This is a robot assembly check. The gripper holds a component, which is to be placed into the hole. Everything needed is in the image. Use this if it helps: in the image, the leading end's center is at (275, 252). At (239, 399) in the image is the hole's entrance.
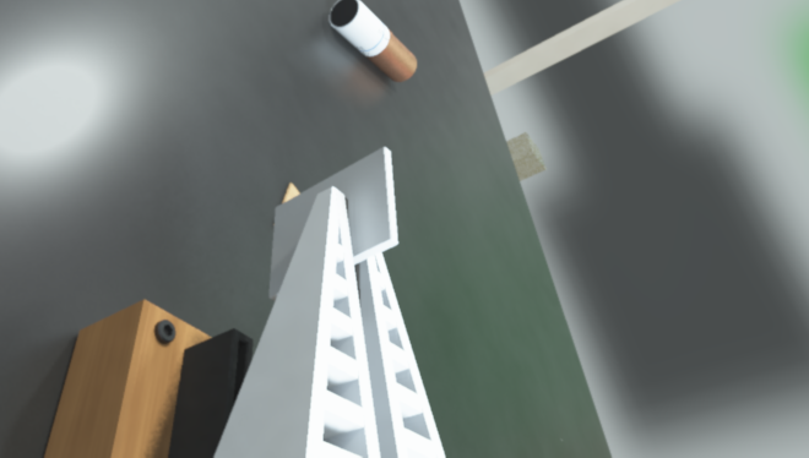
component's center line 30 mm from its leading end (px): (383, 196)
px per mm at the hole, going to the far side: 3.5
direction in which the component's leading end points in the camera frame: [-0.78, 0.44, 0.44]
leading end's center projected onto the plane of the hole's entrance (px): (255, 261)
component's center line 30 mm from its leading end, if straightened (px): (389, 198)
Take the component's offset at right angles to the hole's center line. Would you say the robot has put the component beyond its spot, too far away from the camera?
Yes
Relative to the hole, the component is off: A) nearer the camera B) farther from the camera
B
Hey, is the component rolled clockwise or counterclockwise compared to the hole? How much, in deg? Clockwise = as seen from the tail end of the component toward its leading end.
counterclockwise, 1°
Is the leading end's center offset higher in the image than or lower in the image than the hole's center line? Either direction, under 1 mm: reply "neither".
higher
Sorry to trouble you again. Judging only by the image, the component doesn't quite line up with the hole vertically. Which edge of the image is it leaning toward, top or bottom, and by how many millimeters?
Top, 24.4 mm
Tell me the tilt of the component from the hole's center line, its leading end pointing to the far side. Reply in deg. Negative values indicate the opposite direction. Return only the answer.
+5
